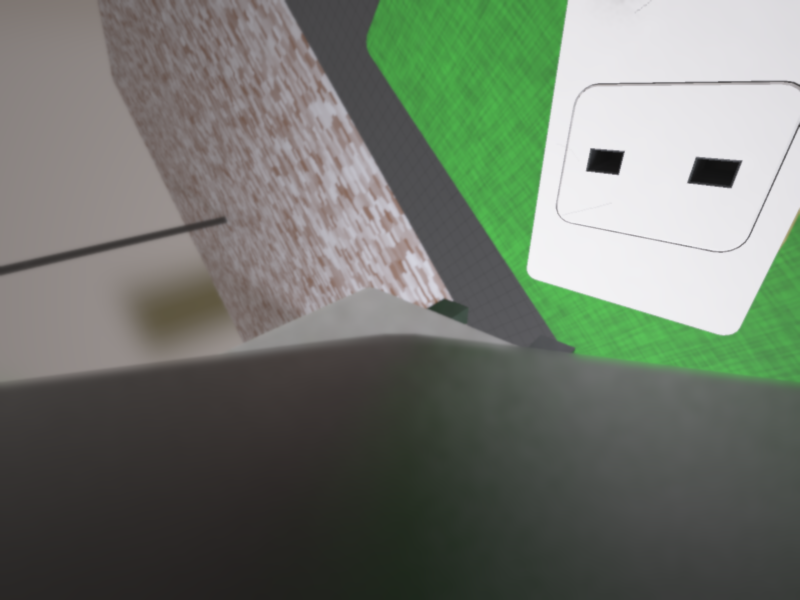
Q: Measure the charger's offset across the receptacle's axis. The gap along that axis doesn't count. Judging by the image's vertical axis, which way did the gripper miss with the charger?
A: Down
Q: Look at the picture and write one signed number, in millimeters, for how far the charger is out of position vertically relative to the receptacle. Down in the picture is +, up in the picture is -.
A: +25 mm
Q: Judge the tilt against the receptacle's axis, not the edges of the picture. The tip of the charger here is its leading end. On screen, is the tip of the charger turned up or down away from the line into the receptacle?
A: down
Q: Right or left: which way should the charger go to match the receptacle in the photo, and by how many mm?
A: Right, 9 mm
